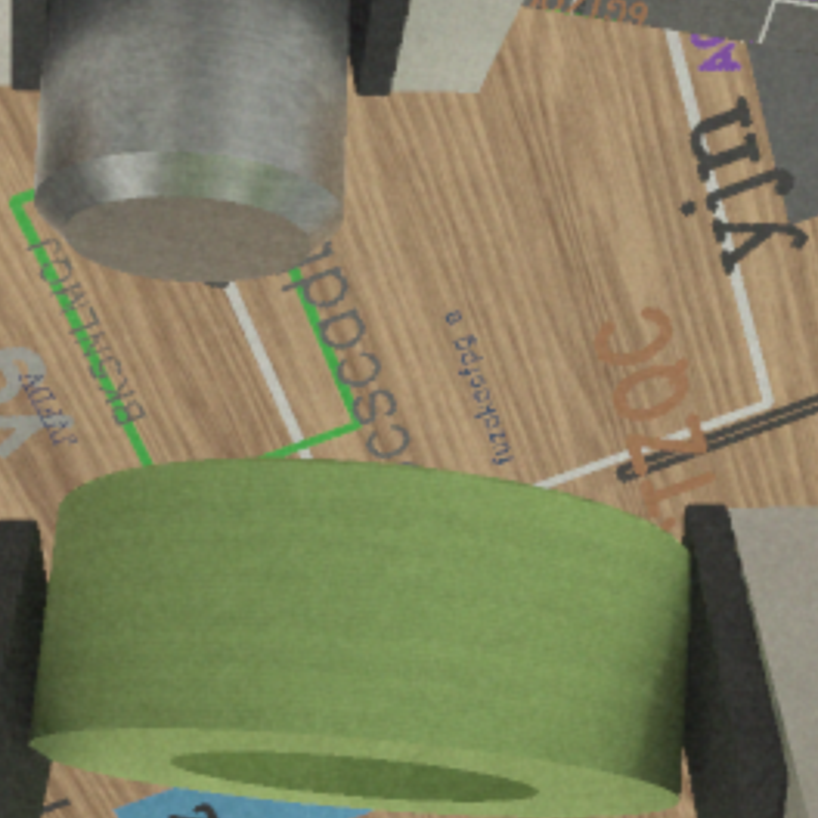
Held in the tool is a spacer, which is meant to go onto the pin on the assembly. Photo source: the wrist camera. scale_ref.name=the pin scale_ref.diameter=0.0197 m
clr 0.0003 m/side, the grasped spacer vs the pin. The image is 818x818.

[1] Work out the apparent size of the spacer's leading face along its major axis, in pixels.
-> 630
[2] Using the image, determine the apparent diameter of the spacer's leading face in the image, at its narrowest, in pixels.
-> 140
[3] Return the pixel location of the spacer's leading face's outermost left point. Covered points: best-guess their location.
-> (60, 511)
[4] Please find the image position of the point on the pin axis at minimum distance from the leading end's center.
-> (173, 569)
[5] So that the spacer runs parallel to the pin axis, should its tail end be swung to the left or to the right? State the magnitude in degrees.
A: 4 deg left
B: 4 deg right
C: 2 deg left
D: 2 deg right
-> B
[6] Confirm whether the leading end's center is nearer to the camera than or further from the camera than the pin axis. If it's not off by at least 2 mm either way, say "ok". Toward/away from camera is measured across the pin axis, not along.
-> Nearer
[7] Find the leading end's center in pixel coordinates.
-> (375, 541)
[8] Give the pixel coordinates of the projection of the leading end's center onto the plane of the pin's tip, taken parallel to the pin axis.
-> (382, 191)
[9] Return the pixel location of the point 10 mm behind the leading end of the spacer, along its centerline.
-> (359, 716)
